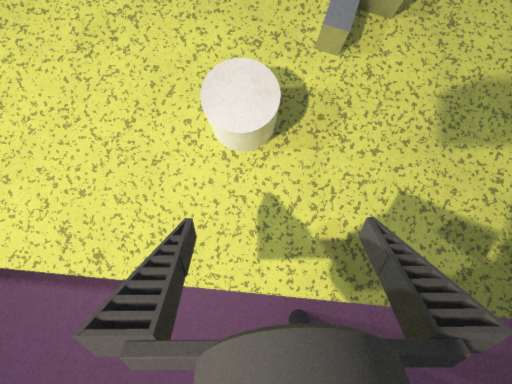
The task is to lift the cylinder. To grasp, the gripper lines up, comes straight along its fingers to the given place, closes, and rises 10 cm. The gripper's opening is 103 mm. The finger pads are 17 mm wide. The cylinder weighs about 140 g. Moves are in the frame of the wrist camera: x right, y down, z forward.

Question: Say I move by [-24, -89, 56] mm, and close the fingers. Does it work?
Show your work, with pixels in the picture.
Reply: Open fingertips: [184, 113] and [304, 113]
Their height above the table: 33 mm
Way in: clear.
The fingers overlap it by 28 mm from their tips.
Width at the pads: 62 mm
Once gripped, the pads press on it head-on.
Weight: about 140 g
Center of mass: [242, 109]
The pads can hold that.
Answer: Yes

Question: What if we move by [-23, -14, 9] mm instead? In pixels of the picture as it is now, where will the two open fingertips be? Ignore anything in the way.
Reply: [163, 204] and [320, 203]

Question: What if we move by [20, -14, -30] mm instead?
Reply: [220, 209] and [431, 208]

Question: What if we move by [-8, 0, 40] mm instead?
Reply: [197, 220] and [328, 219]

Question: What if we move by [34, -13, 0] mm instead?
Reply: [250, 206] and [417, 205]

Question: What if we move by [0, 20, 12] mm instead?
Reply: [199, 255] and [354, 255]

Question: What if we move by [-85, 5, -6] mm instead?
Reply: [48, 238] and [222, 237]
